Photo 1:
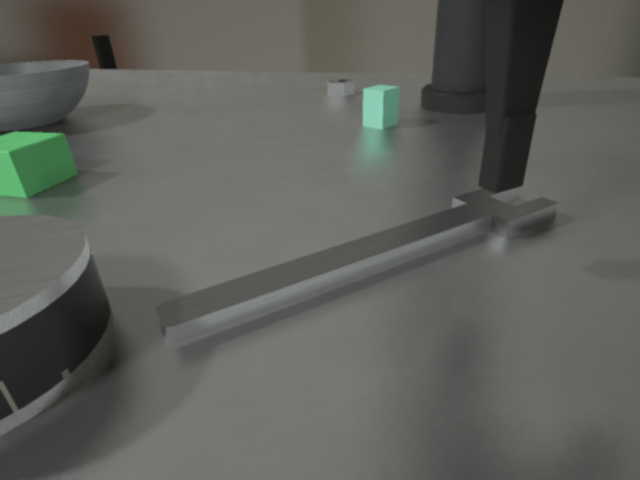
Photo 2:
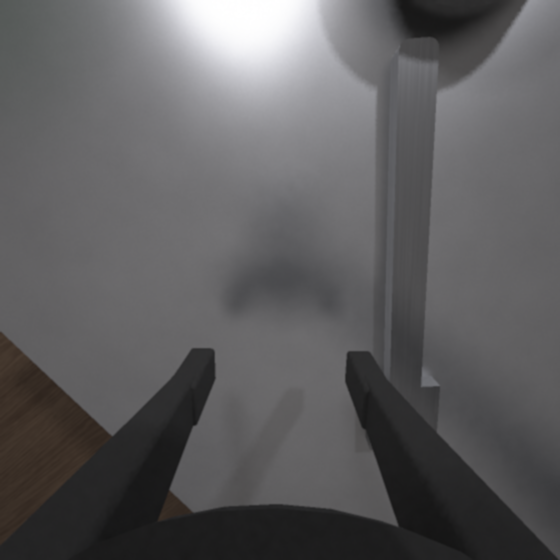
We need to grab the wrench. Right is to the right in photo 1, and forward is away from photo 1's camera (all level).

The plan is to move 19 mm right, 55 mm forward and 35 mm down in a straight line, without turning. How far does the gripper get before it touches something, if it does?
About 58 mm
